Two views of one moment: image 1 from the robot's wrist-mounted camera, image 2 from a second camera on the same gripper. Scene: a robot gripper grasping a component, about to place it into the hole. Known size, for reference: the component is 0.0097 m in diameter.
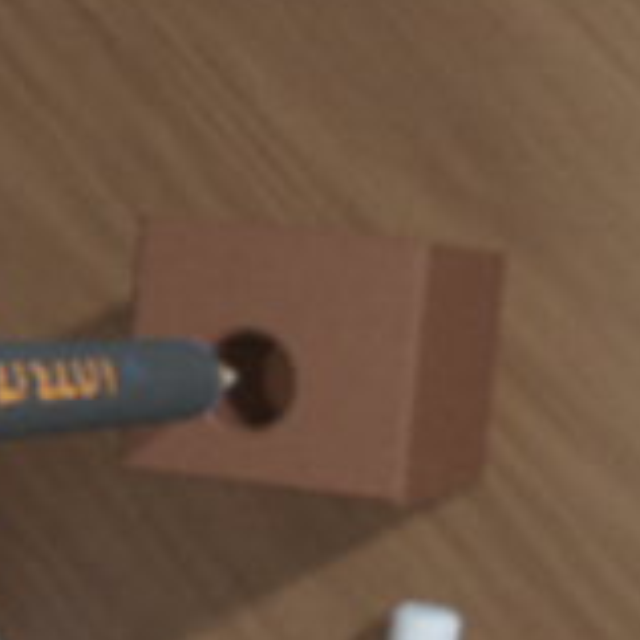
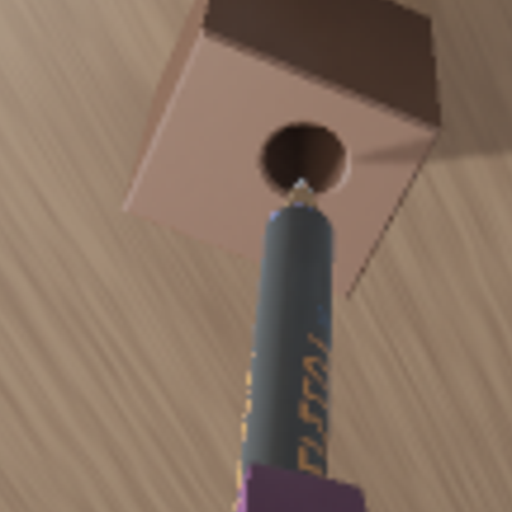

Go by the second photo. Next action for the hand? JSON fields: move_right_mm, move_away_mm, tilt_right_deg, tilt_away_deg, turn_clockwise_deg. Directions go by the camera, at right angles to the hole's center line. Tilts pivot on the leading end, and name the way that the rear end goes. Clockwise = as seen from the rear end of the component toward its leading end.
{"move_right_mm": 0.2, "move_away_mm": -0.7, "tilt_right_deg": 0, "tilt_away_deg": 0, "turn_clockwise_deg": 0}
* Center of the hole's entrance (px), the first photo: (244, 381)
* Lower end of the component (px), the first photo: (229, 377)
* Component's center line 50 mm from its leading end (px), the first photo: (58, 387)
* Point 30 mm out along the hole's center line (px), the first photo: (154, 388)
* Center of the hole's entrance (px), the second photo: (305, 162)
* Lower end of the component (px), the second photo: (302, 182)
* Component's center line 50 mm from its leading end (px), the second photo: (289, 376)
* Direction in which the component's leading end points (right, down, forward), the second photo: [0.00, -0.53, 0.85]
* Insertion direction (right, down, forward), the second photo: [0.00, -0.53, 0.85]
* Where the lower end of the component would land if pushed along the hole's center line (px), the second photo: (303, 166)
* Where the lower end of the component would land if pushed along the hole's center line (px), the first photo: (244, 376)
